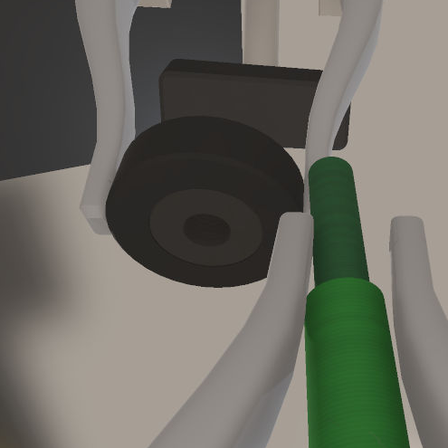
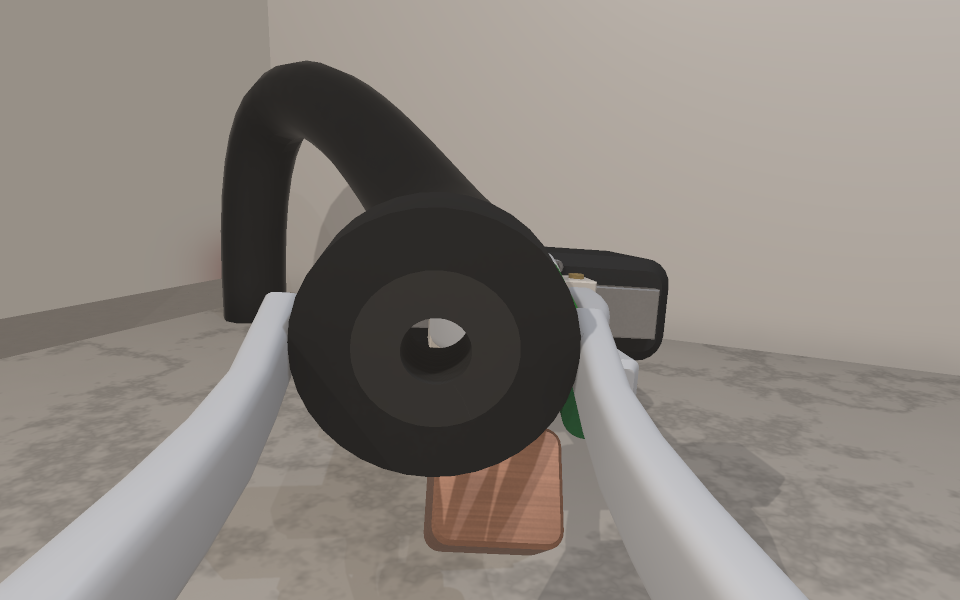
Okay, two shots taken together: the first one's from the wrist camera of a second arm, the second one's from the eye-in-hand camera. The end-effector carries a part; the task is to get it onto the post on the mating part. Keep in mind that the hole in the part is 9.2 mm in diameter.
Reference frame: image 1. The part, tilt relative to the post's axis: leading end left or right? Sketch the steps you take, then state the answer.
Leading end at (207, 230)
10 mm back along its center line: (214, 196)
If it were straight, that would be at (211, 198)
The difference has a component of 2.7 px right
At about 5.0 px/mm, that's 2.7 / 5.0 = 0.5 mm
Its back end leans asin(0.5 / 10) = 3° that way, so its leading end points left
=> left

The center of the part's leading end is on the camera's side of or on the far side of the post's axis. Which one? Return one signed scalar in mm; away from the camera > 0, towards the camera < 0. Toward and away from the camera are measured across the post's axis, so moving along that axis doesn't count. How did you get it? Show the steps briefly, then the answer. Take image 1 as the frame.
Leading end at (207, 230), post at (330, 174)
Gap along the axis ≈ 1.7 mm
Pushed straight on, it lands at (206, 236)
Its miss has a component of 65.7 px away from the camera
Scale that way ≈ 4.06 px/mm
Offset = 65.7 / 4.06 = 16.2 mm
=> 16.2

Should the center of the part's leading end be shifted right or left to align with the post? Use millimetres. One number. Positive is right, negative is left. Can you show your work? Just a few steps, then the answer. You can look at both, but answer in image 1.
Leading end at (207, 230), post at (330, 174)
Gap along the axis ≈ 1.7 mm
Pushed straight on, it lands at (206, 236)
Its miss has a component of 122.6 px left
Scale that way ≈ 5.41 px/mm
Offset = 122.6 / 5.41 = 22.7 mm
=> 22.7

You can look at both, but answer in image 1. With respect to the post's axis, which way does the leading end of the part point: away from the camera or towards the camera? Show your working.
Leading end at (207, 230)
10 mm back along its center line: (214, 196)
If it were straight, that would be at (211, 198)
The difference has a component of 2.4 px towards the camera
At about 3.74 px/mm, that's 2.4 / 3.74 = 0.6 mm
Its back end leans asin(0.6 / 10) = 3° that way, so its leading end points away from the camera
=> away

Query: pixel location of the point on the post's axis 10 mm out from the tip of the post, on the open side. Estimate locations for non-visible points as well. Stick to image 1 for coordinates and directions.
(327, 144)

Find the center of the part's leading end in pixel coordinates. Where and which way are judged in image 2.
(437, 319)

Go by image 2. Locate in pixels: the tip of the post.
(588, 415)

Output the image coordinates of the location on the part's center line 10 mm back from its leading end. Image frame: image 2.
(436, 346)

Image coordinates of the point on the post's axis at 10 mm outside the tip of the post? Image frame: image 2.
(599, 446)

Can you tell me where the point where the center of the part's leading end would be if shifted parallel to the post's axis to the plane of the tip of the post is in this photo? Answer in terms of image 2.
(438, 315)

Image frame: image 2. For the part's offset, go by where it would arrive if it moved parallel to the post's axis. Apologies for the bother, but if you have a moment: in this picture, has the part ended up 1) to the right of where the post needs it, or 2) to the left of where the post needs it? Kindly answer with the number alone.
2
